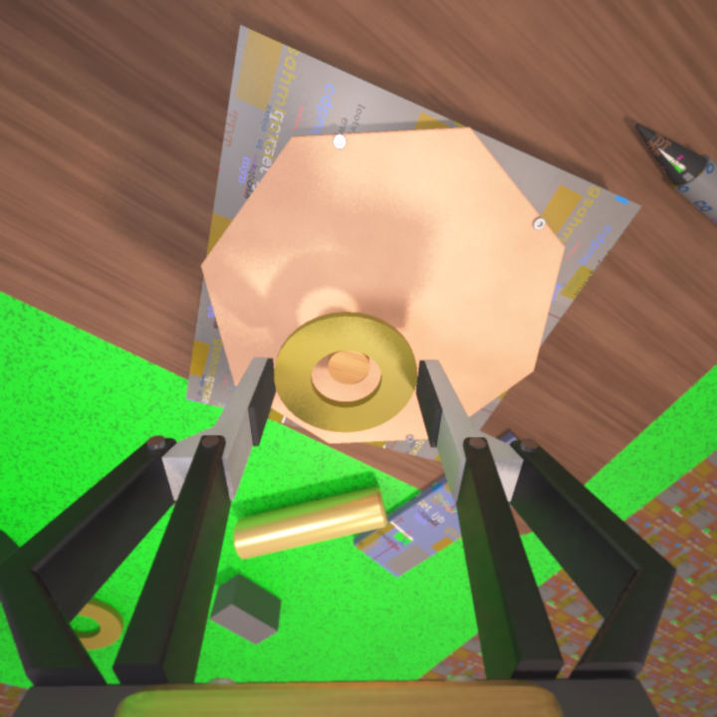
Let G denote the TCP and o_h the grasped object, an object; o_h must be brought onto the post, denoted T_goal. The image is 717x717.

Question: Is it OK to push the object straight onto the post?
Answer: Yes. It's lined up and straight, so slide it straight on.
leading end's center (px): (346,374)
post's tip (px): (349,367)
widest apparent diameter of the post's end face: 42 px
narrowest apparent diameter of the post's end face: 34 px
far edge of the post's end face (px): (348,384)
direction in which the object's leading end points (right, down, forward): [-0.04, -0.55, 0.84]
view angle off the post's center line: 35 deg
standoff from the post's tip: 7.3 mm
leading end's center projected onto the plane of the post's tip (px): (346,365)
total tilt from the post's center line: 1 deg
